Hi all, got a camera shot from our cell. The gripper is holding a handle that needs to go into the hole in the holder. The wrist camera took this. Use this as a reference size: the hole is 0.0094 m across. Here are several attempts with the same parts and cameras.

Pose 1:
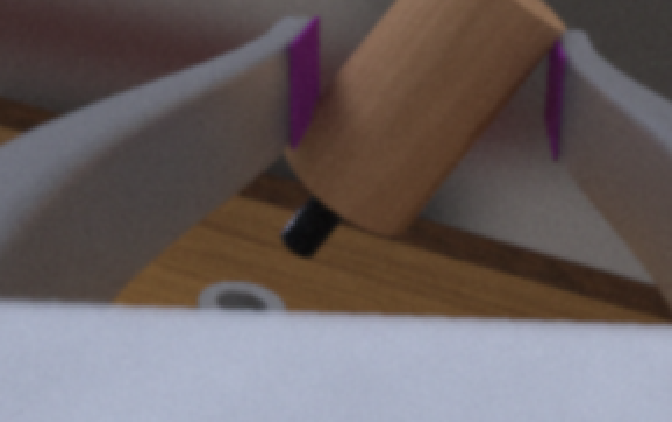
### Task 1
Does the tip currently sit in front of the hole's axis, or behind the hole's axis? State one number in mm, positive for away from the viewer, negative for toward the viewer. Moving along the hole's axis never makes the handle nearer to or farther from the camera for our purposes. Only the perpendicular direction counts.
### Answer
8.8

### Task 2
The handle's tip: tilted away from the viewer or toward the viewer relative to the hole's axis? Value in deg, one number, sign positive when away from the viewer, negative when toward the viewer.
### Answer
3
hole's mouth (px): x=243, y=303

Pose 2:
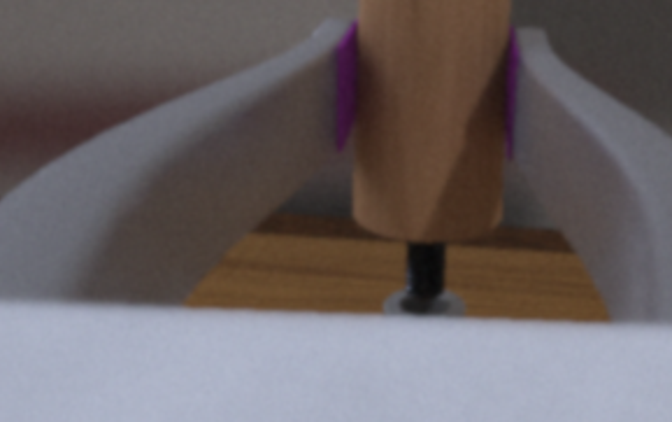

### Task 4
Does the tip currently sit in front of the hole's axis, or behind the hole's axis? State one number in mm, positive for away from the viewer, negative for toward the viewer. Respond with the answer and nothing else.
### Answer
0.0

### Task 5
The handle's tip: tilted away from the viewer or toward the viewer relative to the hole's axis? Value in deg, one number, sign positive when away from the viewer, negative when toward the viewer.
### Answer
0
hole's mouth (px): x=424, y=304

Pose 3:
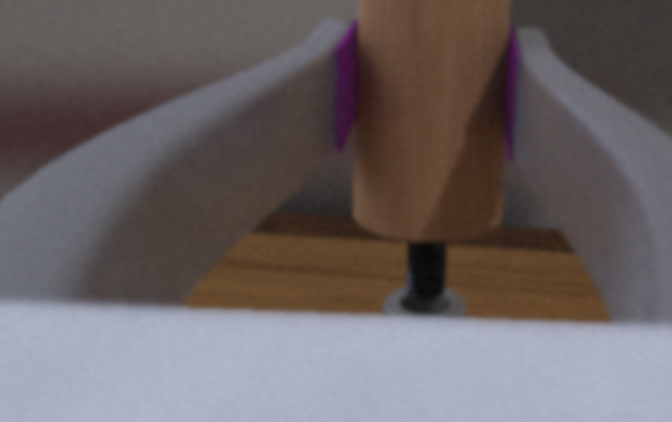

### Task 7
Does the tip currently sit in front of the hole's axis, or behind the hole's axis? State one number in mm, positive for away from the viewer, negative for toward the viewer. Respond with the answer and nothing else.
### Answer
0.0

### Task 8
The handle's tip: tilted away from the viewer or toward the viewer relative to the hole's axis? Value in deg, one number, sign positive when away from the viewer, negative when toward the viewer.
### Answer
0
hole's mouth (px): x=425, y=302

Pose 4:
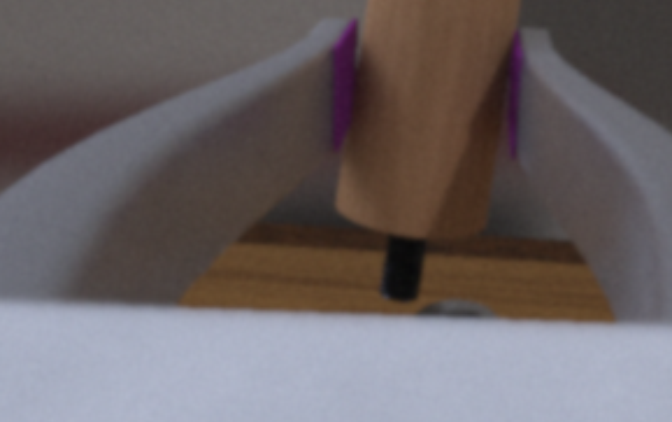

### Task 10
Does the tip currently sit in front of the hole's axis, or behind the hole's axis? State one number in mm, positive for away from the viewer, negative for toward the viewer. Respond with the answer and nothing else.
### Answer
2.4

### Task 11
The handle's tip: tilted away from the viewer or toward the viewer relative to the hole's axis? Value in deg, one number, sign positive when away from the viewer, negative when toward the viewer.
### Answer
-4
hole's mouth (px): x=456, y=318

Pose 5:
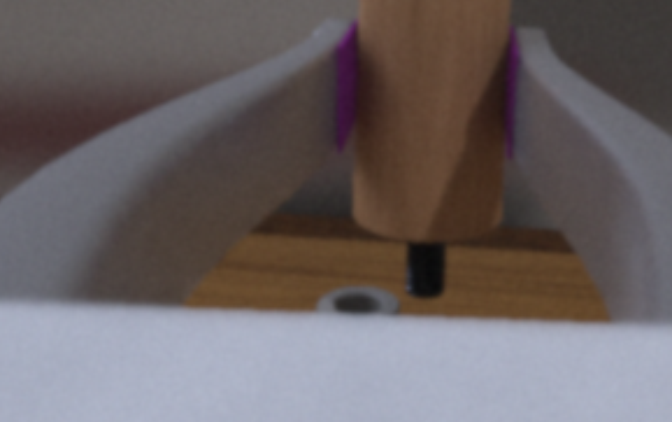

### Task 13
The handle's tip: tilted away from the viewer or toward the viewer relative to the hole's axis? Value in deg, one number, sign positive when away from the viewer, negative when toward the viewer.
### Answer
0
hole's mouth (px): x=358, y=303

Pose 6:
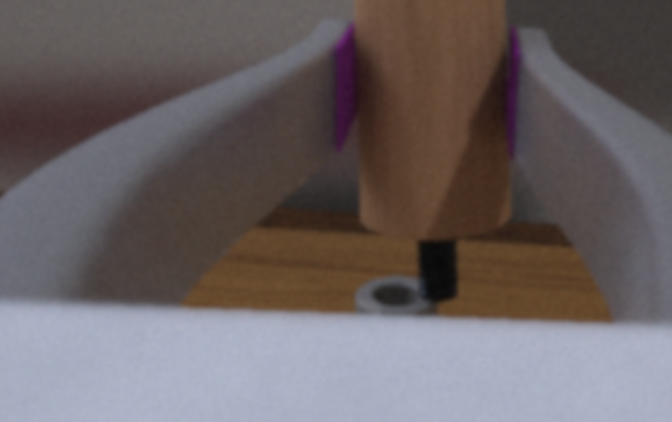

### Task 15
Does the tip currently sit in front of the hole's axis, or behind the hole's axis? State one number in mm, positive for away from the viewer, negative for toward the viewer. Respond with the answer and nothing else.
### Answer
-1.0

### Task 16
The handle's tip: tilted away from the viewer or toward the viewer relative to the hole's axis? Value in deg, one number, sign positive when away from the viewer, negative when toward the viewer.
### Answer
-3
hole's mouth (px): x=397, y=294

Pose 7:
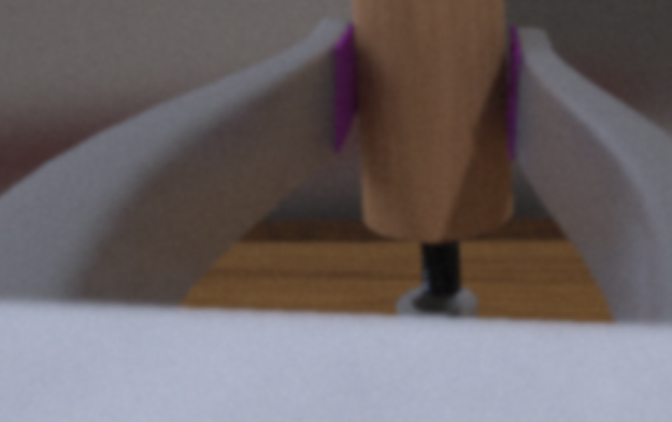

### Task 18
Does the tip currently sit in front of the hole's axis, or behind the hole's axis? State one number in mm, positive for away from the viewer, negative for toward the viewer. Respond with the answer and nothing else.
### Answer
-3.0

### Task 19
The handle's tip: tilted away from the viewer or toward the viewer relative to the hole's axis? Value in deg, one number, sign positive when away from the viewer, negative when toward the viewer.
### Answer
0
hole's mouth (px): x=437, y=301

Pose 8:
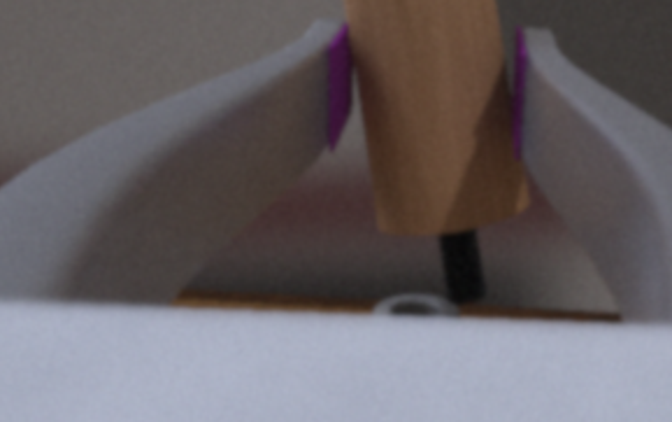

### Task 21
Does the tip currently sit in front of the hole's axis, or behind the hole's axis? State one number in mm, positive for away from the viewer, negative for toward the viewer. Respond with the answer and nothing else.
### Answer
3.3

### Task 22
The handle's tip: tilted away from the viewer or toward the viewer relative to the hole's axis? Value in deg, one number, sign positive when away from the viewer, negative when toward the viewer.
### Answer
-4
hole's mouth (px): x=417, y=310
